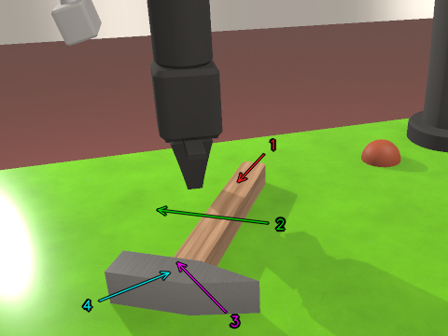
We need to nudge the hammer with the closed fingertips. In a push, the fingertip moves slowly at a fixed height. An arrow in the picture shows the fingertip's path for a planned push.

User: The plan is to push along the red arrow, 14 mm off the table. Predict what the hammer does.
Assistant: It slides along with almost no turn.
